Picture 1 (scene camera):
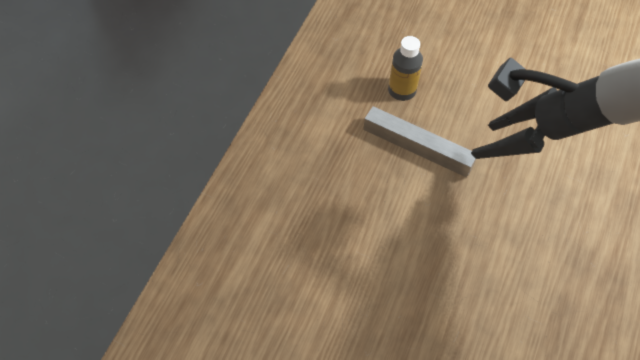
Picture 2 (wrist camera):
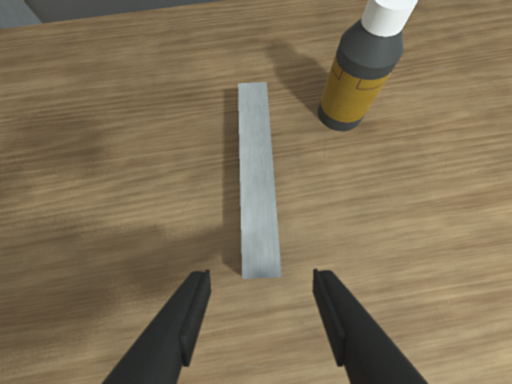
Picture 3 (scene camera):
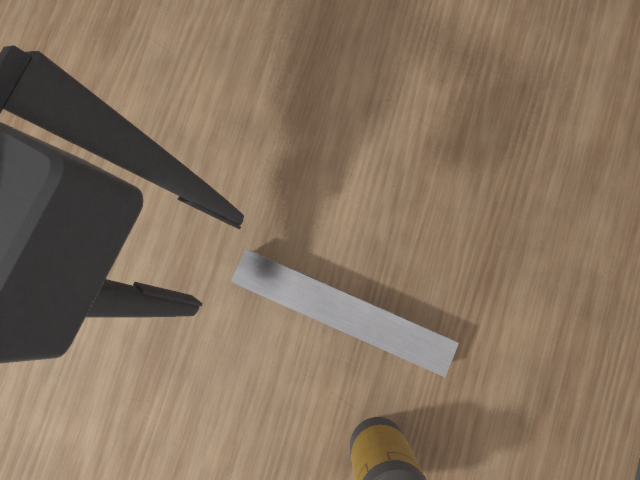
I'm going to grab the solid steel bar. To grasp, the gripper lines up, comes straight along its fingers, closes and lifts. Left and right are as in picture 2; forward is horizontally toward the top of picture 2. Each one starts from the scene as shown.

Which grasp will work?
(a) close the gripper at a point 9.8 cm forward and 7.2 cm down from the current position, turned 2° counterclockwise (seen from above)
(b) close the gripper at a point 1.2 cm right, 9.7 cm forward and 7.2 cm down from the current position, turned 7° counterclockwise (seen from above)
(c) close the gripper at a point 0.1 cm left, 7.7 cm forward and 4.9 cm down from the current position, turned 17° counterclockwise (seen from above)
(a)

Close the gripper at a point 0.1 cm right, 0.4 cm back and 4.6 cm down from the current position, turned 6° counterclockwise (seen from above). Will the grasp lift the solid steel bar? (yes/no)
no

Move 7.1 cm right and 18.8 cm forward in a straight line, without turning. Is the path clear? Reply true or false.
false

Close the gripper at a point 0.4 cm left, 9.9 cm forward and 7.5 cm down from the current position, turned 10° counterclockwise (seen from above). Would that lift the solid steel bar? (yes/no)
yes

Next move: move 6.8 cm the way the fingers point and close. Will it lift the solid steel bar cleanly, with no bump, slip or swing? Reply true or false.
false

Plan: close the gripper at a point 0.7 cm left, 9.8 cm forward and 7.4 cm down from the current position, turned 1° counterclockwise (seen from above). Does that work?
Yes.

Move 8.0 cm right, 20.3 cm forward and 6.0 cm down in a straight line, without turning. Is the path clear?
No
